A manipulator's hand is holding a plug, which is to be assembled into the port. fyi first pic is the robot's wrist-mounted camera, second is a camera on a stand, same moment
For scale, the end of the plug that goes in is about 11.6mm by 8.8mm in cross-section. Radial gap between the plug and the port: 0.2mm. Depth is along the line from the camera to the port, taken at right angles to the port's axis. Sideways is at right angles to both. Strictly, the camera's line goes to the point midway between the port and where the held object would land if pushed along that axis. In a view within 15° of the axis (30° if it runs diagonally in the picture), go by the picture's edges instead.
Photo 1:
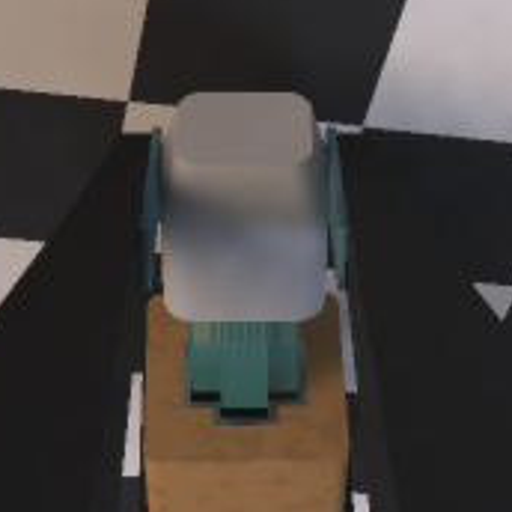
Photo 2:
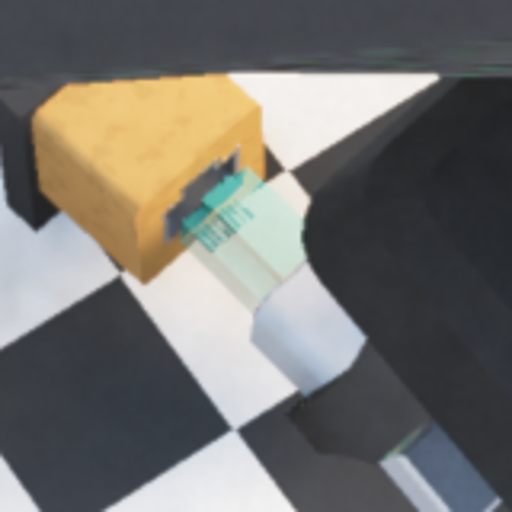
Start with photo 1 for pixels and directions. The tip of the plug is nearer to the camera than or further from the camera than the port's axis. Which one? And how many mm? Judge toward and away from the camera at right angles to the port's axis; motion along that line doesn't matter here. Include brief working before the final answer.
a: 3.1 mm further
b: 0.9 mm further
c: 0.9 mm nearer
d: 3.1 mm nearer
Photo 1: tip at (244, 369), port at (244, 373)
Photo 2: tip at (212, 203), port at (201, 196)
Let g be the gap along the axis, d the offset away from photo 1's camera, and s the offset to the right in photo 1
s ≈ 0.0 mm
In photo 1 it looks 0.4 mm out along the axis: 0.54 g + 0.84 d = 0.4
In photo 2 it looks 1.7 mm out along the axis: 0.94 g + 0.33 d - 0.12 s = 1.7
Solving: g = 2.1 mm, d = -0.9 mm
=> c

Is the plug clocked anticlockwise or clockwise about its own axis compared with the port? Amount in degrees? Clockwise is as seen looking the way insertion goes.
clockwise, 1 degree

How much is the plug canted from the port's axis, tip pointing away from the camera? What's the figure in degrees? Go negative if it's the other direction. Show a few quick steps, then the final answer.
If it were straight, the plug would be seen about 33° from end-on
It's seen about 39° from end-on
Its tail end leans 39 - 33 = 6° further from the camera, so its tip points nearer to the camera
=> -6

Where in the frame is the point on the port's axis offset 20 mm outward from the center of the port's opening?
(244, 265)

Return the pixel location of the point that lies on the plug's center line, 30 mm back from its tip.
(244, 173)

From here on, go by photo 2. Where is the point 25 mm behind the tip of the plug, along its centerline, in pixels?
(351, 339)

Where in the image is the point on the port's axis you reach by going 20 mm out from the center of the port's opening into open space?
(312, 297)

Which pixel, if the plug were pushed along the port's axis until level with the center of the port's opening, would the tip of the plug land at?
(201, 193)

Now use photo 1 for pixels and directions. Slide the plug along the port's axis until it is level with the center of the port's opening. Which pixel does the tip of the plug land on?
(244, 379)
